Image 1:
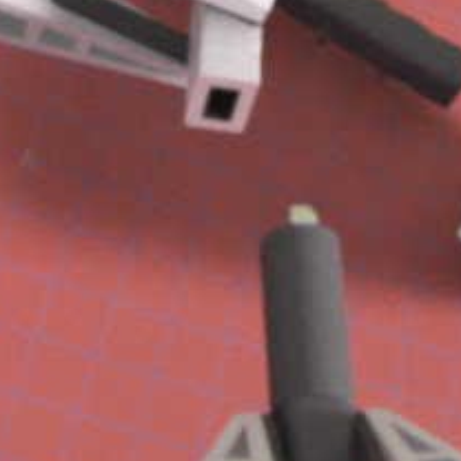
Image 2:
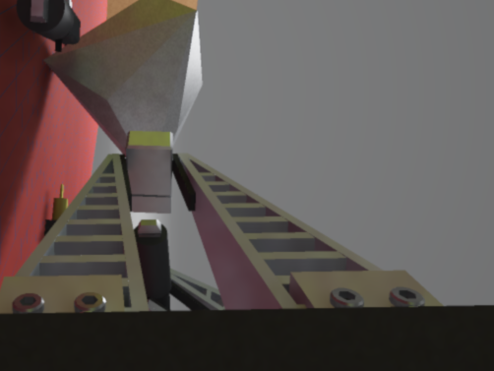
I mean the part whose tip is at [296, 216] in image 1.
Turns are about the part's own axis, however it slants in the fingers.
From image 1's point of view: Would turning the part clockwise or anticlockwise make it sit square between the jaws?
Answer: Anticlockwise
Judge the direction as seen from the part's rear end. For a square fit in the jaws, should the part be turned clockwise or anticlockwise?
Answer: Anticlockwise
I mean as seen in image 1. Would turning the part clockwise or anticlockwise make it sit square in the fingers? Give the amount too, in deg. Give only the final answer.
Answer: Anticlockwise, 10.4°
